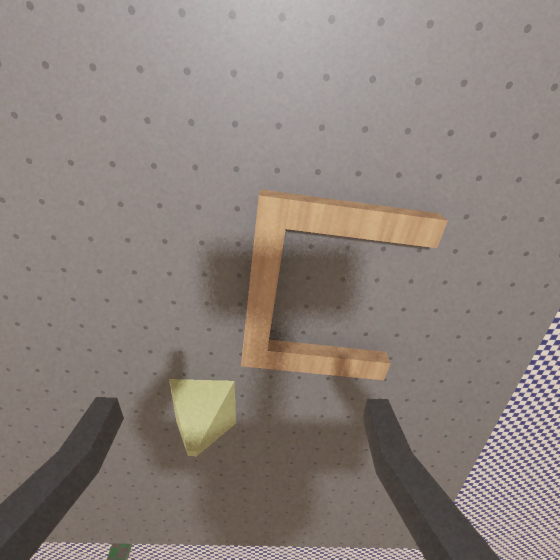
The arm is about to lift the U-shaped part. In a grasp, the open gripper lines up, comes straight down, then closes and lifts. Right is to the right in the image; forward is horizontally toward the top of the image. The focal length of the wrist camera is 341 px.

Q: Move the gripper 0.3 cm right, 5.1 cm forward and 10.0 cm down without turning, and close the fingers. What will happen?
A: A finger hits the U-shaped part on the way in.

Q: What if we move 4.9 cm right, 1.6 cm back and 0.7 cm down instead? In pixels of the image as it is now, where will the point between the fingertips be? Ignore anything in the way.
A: (362, 421)

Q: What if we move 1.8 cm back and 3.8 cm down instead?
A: (252, 371)

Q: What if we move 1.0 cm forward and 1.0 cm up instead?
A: (238, 414)

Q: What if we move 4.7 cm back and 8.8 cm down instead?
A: (259, 347)

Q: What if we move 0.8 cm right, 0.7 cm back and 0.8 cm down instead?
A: (265, 405)

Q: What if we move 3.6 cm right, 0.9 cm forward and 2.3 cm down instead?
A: (331, 350)

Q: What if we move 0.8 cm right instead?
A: (263, 409)

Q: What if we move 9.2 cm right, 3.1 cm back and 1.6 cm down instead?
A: (449, 426)
